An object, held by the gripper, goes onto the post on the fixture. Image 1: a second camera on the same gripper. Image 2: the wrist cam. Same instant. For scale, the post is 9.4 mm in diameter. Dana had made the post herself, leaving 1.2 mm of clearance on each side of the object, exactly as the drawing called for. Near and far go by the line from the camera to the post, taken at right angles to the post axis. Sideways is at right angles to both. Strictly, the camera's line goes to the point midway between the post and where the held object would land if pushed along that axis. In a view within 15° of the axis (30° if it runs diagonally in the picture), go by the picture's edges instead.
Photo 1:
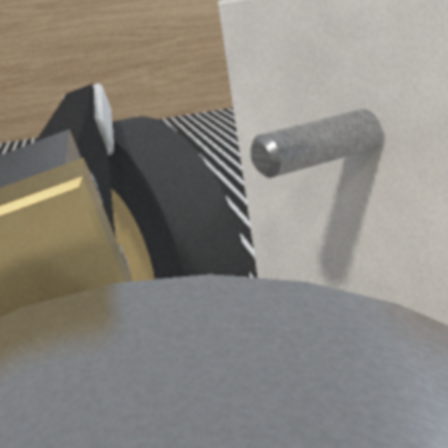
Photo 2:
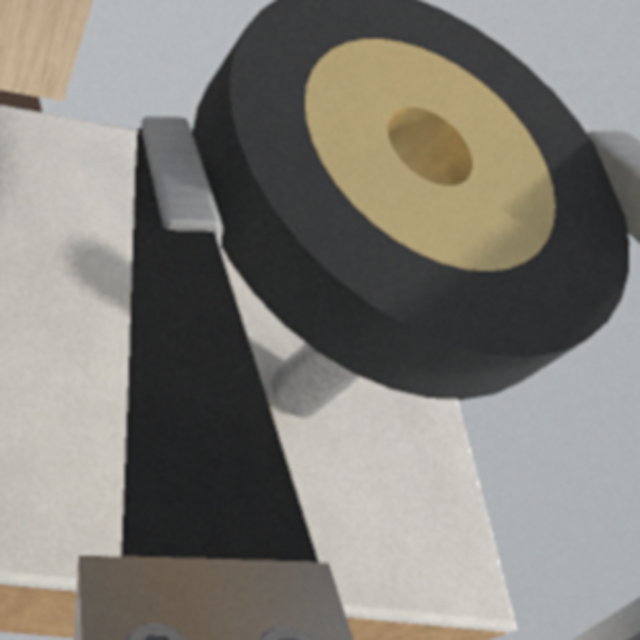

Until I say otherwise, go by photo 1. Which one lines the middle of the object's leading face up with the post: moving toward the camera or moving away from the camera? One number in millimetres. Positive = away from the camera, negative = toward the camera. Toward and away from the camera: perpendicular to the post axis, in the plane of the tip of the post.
-7
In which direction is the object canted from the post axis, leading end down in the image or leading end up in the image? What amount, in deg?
0°
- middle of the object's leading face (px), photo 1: (166, 249)
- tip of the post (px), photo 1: (260, 157)
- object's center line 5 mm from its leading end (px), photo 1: (145, 255)
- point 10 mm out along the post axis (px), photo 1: (221, 167)
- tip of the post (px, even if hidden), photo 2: (386, 313)
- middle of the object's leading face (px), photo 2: (376, 199)
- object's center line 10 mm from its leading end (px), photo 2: (416, 159)
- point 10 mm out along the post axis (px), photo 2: (421, 283)
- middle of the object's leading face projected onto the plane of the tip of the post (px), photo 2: (298, 279)
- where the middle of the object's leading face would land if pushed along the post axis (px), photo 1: (259, 220)
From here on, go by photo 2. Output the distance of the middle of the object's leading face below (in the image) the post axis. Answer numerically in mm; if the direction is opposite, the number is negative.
-12
